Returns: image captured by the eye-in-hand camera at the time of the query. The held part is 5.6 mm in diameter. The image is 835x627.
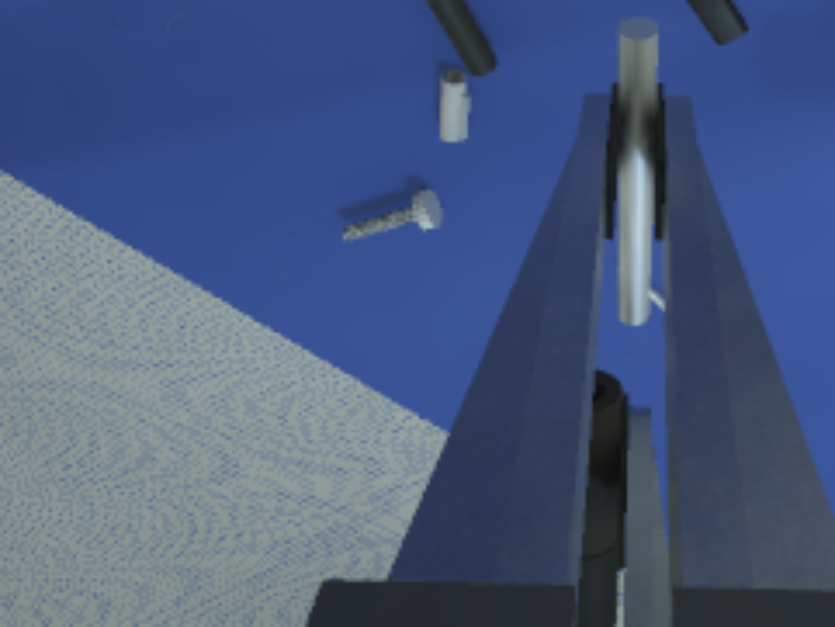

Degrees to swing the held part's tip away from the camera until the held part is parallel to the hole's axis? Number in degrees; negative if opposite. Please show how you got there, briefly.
If it were straight, the held part would be seen about 55° from end-on
It's seen about 39° from end-on
Its back end leans 55 - 39 = 16° toward the camera, so its tip points away from the camera
So: -16
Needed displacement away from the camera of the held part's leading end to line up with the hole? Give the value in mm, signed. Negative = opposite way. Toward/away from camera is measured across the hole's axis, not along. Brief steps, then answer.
Tip at [633, 312], hole at [587, 389]
Gap along the axis ≈ 10.3 mm
Pushed straight in, it lands at [632, 359]
Its miss has a component of 30.2 px away from the camera
Scale that way ≈ 3.6 px/mm
Offset = 30.2 / 3.6 = 8.4 mm
So: -8.4
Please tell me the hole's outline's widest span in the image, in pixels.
35 px
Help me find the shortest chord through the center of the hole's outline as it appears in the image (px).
23 px
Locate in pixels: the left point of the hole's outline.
[569, 389]
